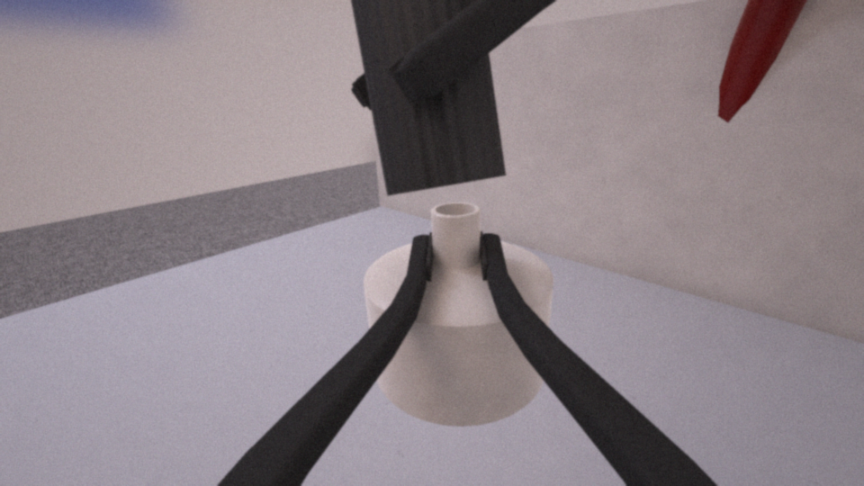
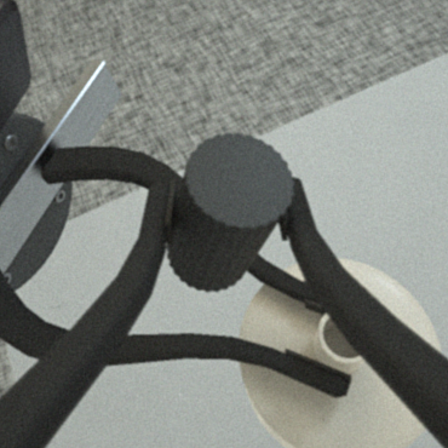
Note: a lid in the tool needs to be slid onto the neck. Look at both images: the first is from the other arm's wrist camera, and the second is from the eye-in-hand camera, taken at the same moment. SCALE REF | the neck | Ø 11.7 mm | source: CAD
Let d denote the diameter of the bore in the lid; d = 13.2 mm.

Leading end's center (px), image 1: (446,185)
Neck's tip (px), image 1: (455,209)
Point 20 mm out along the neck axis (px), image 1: (453,121)
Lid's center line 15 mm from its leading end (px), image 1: (429,80)
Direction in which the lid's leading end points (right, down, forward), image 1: [0.17, 0.98, 0.14]
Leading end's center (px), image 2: (208,251)
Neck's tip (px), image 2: (346,334)
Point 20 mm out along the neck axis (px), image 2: (360,308)
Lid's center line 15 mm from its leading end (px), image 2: (222,219)
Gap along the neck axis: 13 mm
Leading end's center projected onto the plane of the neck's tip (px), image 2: (214,273)
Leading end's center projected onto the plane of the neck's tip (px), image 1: (448,267)
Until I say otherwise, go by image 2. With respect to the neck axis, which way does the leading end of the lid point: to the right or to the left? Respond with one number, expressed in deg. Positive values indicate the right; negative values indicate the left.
-16
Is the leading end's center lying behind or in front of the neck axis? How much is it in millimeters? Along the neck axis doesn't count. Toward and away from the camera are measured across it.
11 mm behind
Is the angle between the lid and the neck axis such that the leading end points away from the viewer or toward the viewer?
Toward
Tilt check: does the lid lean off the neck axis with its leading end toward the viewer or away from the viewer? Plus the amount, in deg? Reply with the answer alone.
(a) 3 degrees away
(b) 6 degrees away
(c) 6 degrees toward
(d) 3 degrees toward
d
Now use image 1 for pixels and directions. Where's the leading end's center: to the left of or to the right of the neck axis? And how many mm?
2 mm left
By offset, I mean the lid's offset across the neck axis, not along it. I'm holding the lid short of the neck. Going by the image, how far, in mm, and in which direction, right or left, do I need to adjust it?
2 mm, right
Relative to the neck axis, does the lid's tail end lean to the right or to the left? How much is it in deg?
8 degrees left
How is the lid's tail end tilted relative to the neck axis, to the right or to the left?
Left
